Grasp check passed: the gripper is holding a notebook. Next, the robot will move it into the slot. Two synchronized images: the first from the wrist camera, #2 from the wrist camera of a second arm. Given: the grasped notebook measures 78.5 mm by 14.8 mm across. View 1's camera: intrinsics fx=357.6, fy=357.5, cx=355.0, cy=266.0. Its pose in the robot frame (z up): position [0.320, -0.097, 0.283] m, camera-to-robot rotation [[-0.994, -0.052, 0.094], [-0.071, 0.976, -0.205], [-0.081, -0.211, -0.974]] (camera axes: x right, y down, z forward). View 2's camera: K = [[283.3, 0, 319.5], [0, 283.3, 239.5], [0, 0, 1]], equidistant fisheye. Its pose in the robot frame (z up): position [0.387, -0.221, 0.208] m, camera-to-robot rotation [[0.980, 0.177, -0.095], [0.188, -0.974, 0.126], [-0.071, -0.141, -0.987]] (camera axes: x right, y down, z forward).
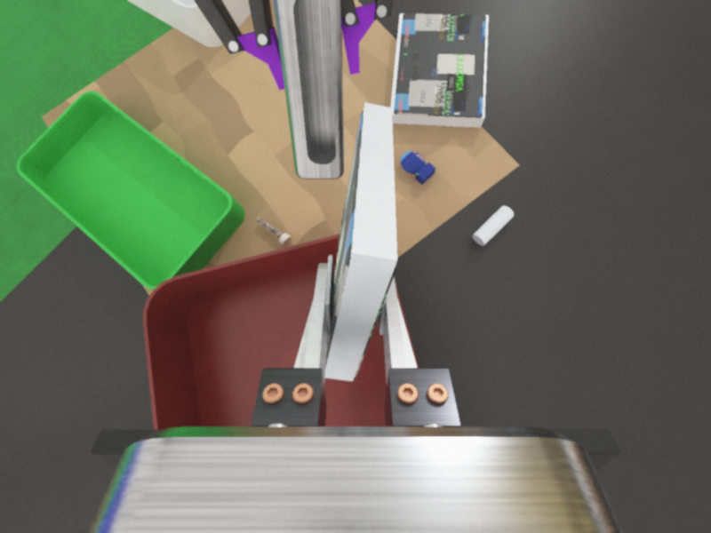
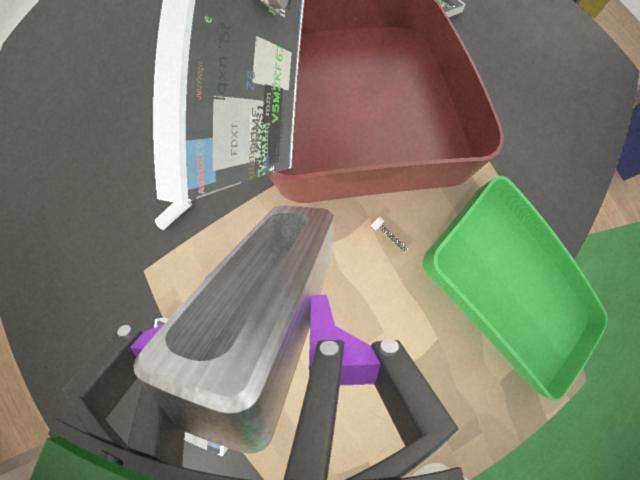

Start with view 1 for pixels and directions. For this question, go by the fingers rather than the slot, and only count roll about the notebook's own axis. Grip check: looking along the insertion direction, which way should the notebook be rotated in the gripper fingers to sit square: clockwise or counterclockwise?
Counterclockwise
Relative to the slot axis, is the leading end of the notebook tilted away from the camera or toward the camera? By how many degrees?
Toward, 3.3°
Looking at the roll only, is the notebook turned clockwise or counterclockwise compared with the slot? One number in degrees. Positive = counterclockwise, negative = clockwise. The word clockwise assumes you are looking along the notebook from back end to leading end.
-9.8
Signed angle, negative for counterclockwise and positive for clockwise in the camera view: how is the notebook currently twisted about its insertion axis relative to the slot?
9.8°
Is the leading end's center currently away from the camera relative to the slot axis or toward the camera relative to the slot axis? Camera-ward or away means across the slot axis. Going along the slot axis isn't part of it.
Away
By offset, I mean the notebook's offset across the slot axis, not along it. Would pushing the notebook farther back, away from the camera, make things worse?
Yes
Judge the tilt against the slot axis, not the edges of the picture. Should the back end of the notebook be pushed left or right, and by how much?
Right, 2.8°
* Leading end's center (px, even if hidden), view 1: [363, 175]
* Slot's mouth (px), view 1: [317, 91]
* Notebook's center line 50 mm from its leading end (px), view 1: [359, 236]
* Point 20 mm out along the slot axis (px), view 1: [314, 105]
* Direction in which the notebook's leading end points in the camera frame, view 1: [0.05, -0.72, 0.69]
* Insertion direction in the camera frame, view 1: [0.00, -0.69, 0.73]
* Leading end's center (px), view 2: [238, 178]
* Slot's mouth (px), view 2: [256, 259]
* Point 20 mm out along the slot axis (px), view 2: [250, 196]
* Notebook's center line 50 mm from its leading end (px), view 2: [243, 61]
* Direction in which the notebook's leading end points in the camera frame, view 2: [-0.08, 0.91, 0.40]
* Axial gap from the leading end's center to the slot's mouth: 15 mm
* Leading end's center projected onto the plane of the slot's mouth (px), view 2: [241, 210]
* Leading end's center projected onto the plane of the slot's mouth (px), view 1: [362, 163]
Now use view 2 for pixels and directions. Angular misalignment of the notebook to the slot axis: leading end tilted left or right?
Left
